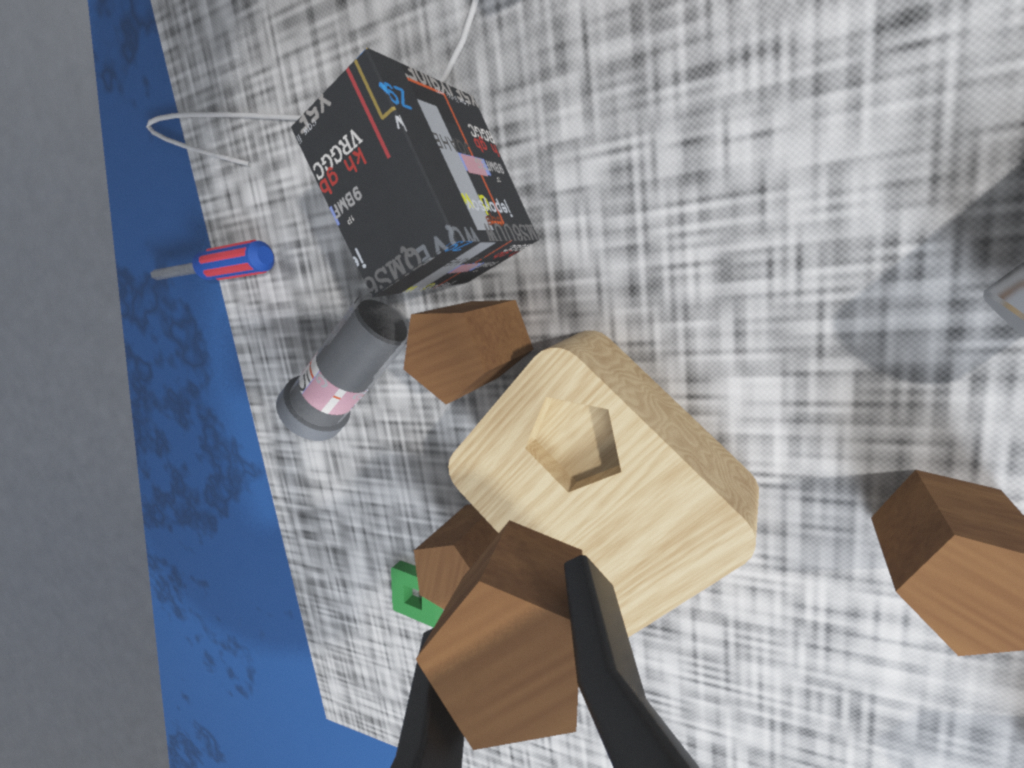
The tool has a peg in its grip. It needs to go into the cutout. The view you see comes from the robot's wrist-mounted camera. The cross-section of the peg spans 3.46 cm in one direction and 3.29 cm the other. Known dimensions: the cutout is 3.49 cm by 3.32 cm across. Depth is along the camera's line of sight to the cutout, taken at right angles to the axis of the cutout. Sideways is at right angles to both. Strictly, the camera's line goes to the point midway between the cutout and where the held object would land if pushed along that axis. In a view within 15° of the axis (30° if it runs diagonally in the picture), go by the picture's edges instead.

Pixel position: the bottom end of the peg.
(527, 583)
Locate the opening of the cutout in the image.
(572, 444)
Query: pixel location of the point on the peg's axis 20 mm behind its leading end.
(517, 618)
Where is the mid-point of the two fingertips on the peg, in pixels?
(515, 611)
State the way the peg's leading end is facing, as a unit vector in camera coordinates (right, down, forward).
[0.13, -0.04, 0.99]
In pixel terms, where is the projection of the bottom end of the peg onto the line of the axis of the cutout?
(518, 500)
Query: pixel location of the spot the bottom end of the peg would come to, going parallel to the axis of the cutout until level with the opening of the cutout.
(577, 512)
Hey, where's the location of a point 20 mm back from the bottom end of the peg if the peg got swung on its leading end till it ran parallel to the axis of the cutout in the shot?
(492, 631)
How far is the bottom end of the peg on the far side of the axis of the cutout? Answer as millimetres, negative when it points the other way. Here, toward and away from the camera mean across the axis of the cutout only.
19.6
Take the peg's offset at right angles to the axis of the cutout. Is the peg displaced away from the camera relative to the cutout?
Yes
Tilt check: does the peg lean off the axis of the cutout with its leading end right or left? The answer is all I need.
Left
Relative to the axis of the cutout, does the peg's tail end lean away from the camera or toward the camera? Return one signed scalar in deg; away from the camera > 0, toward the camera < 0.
-21.8
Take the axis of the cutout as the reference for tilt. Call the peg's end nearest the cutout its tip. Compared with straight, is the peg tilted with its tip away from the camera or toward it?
It's tilted with its tip away from the camera.
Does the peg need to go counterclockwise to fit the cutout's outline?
Yes
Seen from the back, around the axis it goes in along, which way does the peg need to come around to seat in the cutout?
Counterclockwise
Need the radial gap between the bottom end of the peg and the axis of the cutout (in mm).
25.2 mm
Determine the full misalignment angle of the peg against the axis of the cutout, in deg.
22.8°
